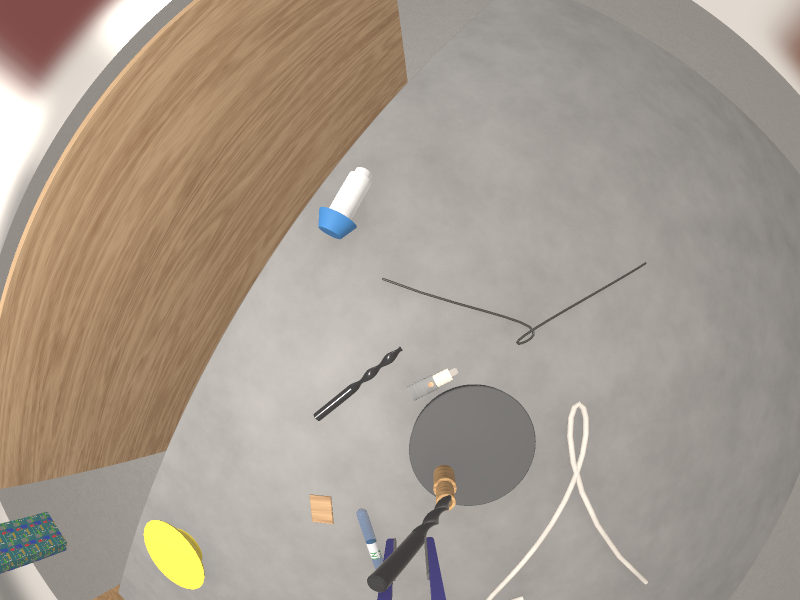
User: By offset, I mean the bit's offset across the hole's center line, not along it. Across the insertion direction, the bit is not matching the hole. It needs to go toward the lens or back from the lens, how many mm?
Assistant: Back from the lens, 7 mm.
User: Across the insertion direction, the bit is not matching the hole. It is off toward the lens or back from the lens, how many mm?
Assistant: Toward the lens, 7 mm.
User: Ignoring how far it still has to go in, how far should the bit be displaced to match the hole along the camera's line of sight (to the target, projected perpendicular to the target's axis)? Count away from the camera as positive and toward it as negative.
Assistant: +7 mm
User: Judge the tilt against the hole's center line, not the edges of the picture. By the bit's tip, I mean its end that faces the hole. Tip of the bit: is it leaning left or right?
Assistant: Right.
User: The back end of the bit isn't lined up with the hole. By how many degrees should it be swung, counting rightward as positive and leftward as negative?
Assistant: +17°
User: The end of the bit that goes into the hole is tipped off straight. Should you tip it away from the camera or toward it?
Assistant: toward
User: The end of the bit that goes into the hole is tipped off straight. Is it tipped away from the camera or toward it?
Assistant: away
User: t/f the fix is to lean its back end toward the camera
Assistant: false
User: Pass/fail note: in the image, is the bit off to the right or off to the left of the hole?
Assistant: Off to the right
